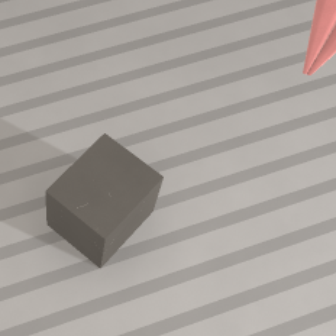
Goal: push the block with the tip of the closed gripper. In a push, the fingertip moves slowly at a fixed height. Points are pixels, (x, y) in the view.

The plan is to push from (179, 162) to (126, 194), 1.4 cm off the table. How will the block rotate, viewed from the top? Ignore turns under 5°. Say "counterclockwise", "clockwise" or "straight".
straight
